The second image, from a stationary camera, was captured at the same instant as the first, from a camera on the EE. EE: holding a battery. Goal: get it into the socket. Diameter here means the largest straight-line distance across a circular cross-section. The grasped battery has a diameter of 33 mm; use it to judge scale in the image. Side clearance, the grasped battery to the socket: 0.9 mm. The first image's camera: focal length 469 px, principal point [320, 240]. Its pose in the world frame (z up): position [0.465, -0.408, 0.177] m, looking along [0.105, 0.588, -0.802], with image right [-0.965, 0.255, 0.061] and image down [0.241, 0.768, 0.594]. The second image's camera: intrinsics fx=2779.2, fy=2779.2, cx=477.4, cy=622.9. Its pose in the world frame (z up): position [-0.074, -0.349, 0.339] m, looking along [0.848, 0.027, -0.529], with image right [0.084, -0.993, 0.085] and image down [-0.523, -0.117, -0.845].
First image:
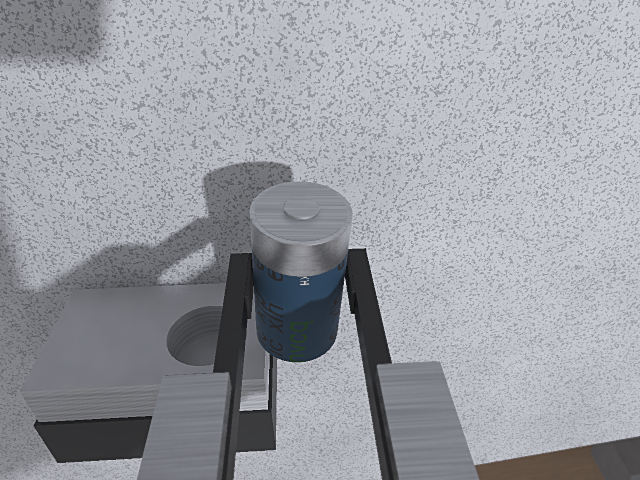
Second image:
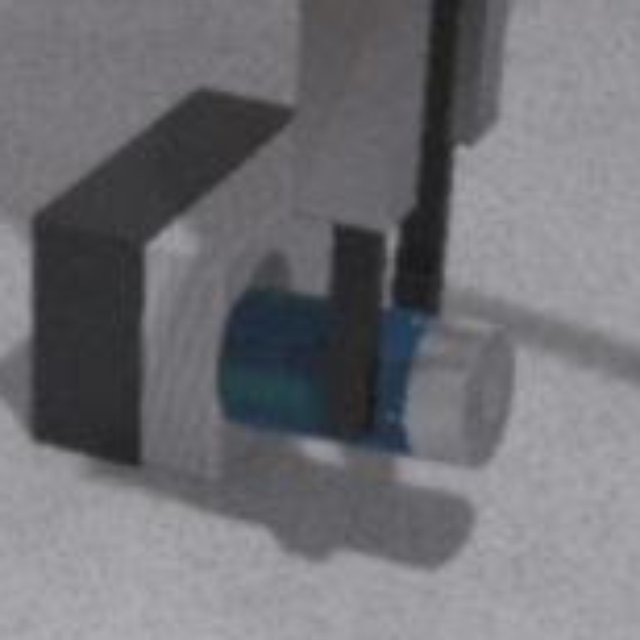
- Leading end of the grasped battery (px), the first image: [297, 328]
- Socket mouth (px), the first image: [207, 333]
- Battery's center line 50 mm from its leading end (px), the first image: [300, 235]
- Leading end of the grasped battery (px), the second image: [246, 355]
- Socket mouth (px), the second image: [263, 319]
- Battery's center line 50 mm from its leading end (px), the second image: [444, 390]
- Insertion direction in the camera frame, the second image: [-0.94, -0.24, 0.24]
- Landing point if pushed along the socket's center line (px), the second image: [199, 344]
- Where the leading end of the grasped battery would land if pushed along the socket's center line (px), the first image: [298, 347]
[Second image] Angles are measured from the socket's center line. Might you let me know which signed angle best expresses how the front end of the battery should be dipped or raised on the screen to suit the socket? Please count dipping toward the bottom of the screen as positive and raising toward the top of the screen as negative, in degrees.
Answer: -3°
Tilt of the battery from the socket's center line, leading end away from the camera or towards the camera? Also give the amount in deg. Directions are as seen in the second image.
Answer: Away, 5°
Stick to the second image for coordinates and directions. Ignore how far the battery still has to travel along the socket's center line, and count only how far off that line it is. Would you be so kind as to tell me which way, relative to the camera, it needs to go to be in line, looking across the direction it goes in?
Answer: Away from the camera
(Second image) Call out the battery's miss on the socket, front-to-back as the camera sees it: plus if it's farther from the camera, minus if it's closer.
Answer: -39.5 mm
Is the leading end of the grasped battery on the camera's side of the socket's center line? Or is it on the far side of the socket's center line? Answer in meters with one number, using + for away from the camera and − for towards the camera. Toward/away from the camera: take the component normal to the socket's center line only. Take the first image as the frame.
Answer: -0.0163
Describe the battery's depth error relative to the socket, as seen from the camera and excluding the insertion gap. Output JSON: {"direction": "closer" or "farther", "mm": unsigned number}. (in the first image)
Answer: {"direction": "closer", "mm": 16.3}
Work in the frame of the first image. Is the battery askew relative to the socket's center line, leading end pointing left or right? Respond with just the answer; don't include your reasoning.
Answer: Left
